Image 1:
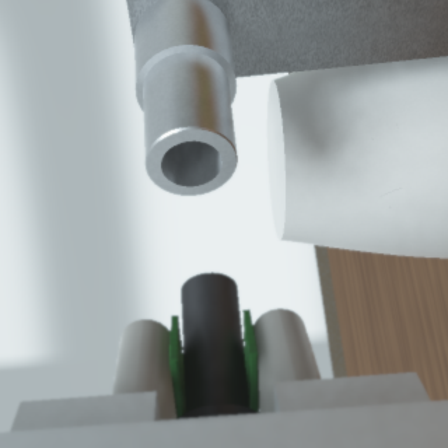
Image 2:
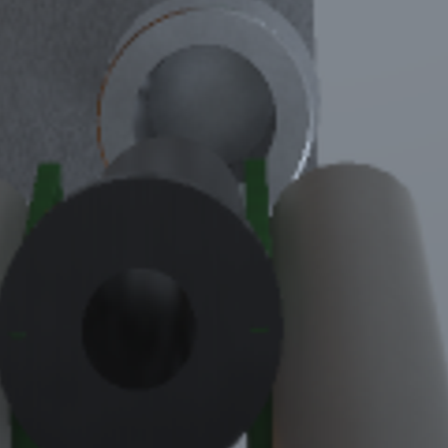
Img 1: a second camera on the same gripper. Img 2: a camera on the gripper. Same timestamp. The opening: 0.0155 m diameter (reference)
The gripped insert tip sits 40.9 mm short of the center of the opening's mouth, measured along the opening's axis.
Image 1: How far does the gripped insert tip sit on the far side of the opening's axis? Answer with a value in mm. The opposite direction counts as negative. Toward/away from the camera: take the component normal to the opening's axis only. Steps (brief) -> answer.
Tip at (209, 290), opening at (191, 164)
Gap along the axis ≈ 40.9 mm
Pushed straight in, it lands at (198, 150)
Its miss has a component of 13.4 px closer to the camera
Scale that way ≈ 3.02 px/mm
Offset = 13.4 / 3.02 = 4.4 mm
=> -4.4
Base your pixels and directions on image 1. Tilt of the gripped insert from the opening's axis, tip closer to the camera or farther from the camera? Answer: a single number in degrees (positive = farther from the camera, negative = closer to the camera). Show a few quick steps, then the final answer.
Tip at (209, 290)
20 mm back along its center line: (215, 370)
If it were straight, that would be at (215, 372)
The difference has a component of 2.0 px closer to the camera
At about 2.23 px/mm, that's 2.0 / 2.23 = 0.9 mm
Its tail end leans asin(0.9 / 20) = 3° that way, so its tip points farther from the camera
=> 3
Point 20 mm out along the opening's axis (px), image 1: (196, 227)
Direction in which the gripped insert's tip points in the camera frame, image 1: [-0.04, -0.87, 0.49]
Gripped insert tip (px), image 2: (166, 217)
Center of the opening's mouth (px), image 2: (204, 118)
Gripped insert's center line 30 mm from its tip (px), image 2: (142, 312)
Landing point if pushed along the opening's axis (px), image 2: (187, 162)
